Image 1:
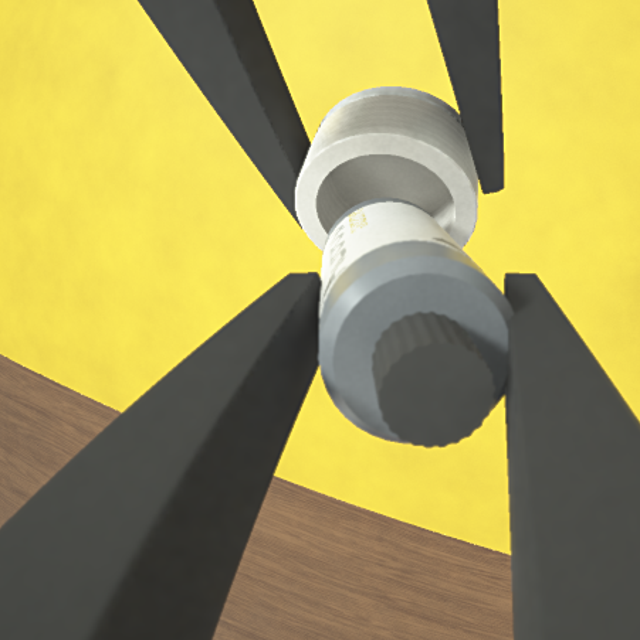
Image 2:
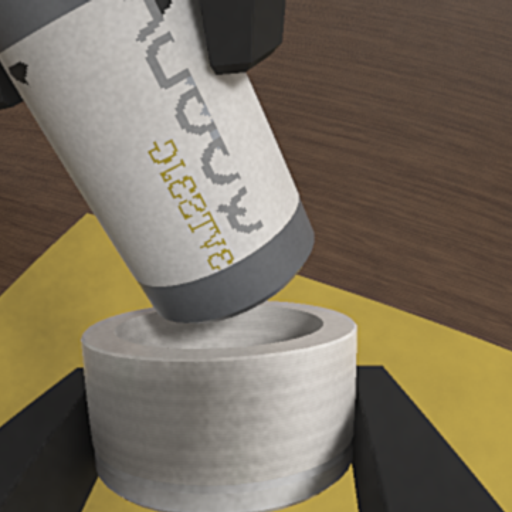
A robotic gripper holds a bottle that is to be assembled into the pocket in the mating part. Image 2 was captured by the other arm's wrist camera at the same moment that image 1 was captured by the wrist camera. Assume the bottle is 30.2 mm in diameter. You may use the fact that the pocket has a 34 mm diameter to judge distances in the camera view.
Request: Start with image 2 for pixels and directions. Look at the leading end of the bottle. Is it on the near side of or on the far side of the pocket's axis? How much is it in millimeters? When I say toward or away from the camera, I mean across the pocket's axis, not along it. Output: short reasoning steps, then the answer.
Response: Image 2: leading end at (235, 272), pocket at (218, 323)
Image 1: leading end at (384, 257), pocket at (384, 211)
Let g be the gap along the axis, d the offset away from image 2's camera, and s the offset to the right in image 2
s ≈ 3.0 mm
In image 2 it looks 8.7 mm out along the axis: 0.98 g + 0.2 d = 8.7
In image 1 it looks 2.0 mm across the axis (right is positive): 0.57 d - 0.82 s = 2.0
Solving: g = 7.3 mm, d = 7.8 mm
=> 7.8 mm to the far side

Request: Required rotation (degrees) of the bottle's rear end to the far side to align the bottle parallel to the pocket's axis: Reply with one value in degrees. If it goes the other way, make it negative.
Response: 24

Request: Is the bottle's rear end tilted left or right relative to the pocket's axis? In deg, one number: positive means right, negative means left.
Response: -23
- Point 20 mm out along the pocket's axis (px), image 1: (374, 270)
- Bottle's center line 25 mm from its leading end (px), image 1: (395, 286)
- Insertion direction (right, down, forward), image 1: [0.02, -0.78, 0.62]
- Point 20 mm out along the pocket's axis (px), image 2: (215, 199)
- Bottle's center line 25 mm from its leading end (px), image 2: (170, 149)
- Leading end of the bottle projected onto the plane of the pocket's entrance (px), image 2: (236, 313)
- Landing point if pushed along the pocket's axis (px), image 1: (388, 238)

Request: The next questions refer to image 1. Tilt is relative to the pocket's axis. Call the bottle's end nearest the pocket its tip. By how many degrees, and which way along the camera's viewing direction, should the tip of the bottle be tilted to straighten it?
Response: 32° toward the camera

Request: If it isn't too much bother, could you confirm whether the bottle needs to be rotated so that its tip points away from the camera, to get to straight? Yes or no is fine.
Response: No
